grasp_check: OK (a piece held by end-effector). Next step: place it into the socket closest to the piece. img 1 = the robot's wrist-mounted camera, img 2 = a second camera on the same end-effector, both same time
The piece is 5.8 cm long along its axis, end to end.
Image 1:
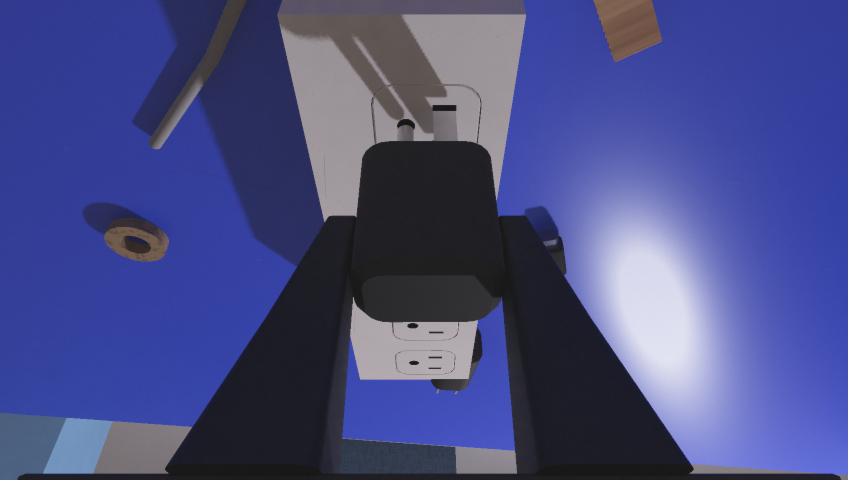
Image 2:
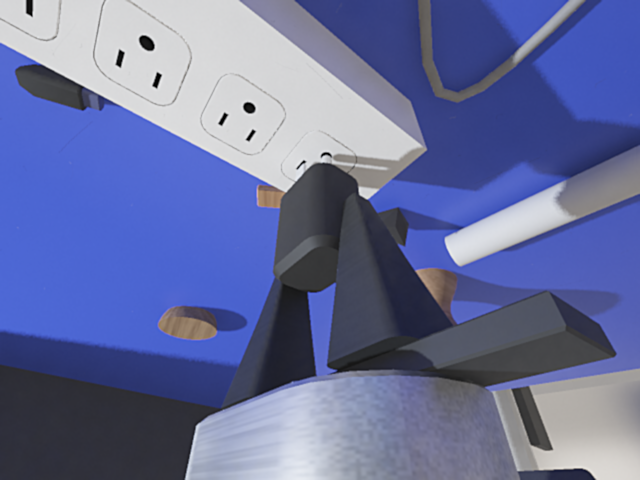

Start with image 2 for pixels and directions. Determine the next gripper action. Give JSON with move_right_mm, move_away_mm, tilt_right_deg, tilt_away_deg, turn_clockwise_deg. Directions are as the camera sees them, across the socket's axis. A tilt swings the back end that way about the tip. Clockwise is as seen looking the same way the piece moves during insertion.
{"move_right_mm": -0.1, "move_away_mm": 0.0, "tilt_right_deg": 0, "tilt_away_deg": 0, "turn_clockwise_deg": 0}
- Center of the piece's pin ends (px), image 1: [426, 130]
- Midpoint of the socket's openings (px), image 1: [426, 126]
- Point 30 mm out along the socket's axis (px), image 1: [426, 201]
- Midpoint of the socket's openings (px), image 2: [318, 164]
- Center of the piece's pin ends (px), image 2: [318, 167]
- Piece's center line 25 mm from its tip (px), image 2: [318, 205]
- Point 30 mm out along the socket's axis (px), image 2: [318, 211]
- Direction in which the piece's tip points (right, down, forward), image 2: [0.00, -0.78, 0.62]
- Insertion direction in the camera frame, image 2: [0.00, -0.78, 0.62]
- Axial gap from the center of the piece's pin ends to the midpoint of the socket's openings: 2.0 mm
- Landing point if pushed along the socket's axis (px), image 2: [318, 164]
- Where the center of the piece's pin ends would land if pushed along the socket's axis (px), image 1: [425, 125]
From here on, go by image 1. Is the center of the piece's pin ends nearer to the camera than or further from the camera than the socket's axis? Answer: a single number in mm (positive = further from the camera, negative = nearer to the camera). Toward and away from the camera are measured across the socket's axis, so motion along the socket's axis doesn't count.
-0.1
